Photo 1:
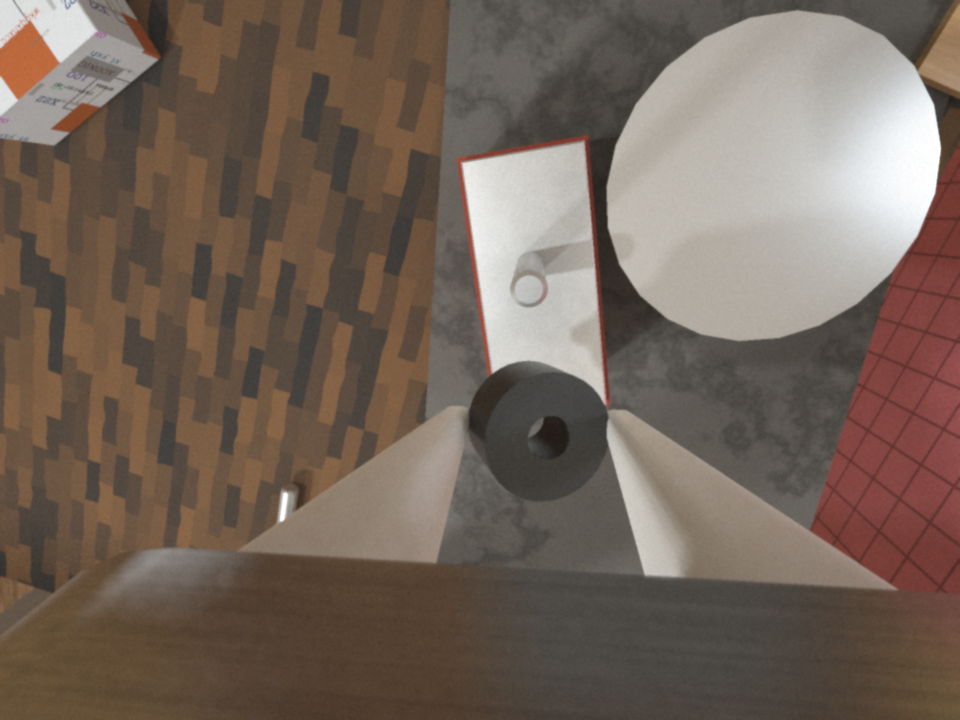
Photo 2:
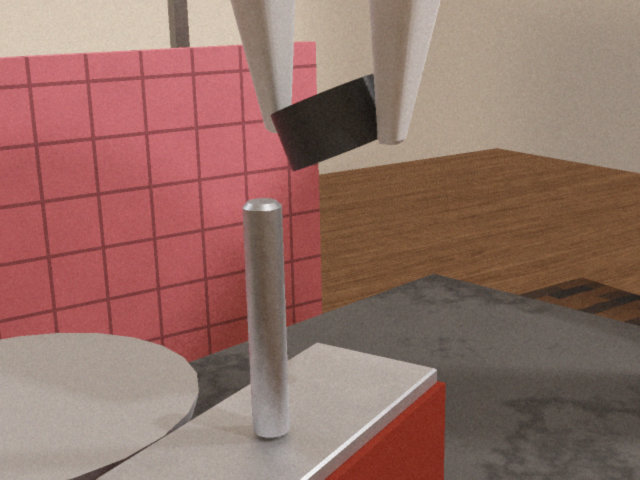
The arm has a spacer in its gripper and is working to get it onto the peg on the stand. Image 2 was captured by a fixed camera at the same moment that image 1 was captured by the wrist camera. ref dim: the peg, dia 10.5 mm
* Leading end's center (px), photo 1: (524, 418)
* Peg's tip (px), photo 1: (528, 289)
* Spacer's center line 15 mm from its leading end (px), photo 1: (545, 435)
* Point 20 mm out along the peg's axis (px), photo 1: (528, 302)
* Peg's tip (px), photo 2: (261, 201)
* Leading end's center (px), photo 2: (345, 150)
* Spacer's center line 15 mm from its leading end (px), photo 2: (326, 102)
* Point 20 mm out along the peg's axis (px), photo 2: (258, 125)
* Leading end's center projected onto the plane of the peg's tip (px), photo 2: (345, 179)
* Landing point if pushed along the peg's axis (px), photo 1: (525, 407)
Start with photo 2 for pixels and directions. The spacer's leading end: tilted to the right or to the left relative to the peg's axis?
Right
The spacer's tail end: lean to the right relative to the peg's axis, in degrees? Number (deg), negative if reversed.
-20
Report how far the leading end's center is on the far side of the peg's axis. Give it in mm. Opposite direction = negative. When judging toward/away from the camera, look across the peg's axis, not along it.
25.7
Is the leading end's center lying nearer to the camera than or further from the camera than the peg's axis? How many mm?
Further, 25.7 mm
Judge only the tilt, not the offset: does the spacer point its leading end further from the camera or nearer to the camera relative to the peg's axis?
Nearer
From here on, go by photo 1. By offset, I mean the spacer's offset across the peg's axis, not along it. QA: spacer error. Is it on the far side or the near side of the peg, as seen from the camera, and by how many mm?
Far side, 34.7 mm
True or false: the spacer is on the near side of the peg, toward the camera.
False
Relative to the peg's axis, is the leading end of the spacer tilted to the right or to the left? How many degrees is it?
Left, 21°
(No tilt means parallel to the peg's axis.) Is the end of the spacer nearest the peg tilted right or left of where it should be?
left
